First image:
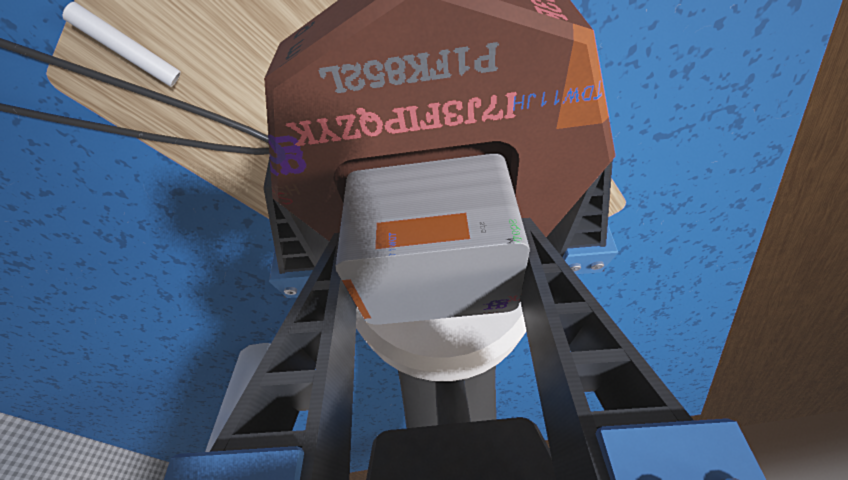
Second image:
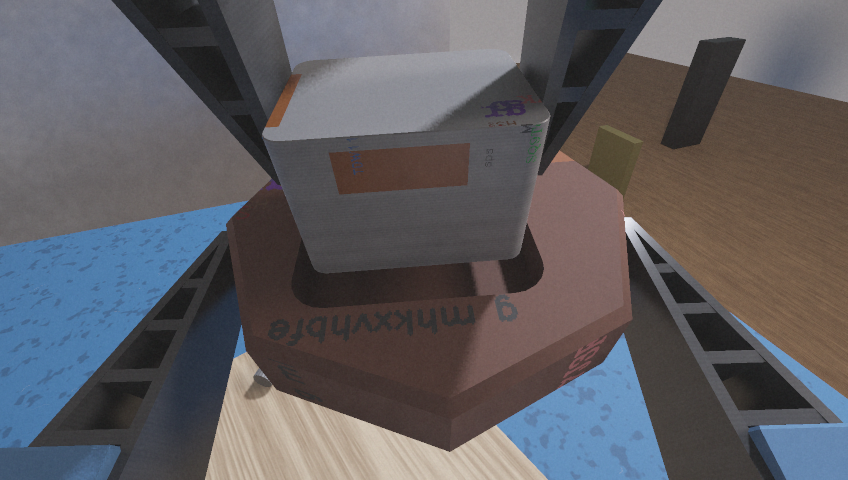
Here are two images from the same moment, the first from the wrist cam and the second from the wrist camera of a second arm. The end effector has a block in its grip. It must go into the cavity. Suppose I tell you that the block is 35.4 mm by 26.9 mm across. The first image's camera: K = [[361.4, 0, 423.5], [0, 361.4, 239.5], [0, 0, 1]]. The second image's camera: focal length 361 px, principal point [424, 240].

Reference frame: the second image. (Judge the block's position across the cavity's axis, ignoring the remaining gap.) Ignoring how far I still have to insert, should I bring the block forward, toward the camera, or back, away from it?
I should bring it forward.
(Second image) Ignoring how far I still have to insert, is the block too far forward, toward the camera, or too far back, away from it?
It's too far back.
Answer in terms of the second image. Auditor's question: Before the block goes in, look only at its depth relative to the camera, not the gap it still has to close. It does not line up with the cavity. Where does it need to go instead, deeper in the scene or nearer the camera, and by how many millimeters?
Nearer the camera, 2 mm
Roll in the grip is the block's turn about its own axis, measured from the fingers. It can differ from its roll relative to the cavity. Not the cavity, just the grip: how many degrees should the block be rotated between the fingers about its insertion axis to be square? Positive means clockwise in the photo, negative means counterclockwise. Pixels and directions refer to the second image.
3°
